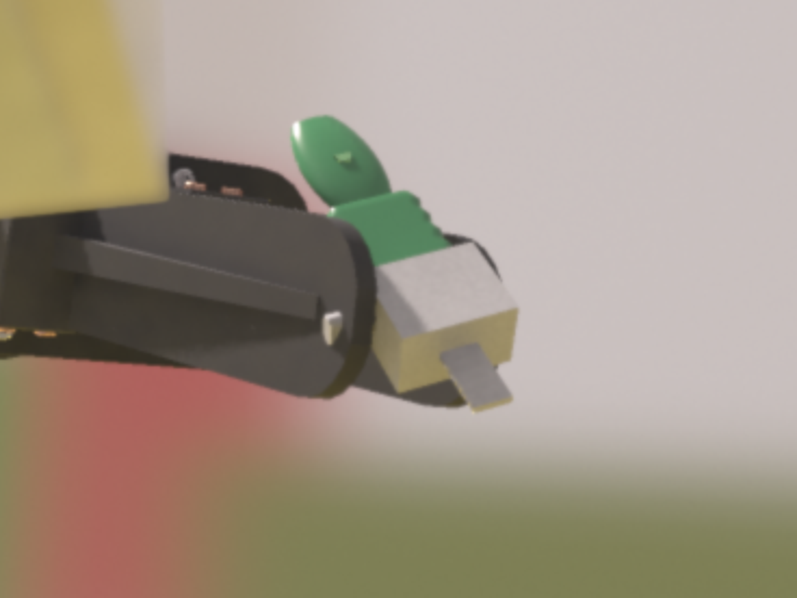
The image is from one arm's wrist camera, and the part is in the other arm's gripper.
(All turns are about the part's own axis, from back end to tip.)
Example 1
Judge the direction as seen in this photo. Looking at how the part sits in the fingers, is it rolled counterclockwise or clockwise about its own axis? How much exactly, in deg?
23.7° counterclockwise

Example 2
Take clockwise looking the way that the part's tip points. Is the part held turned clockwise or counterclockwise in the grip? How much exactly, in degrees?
23.7° clockwise
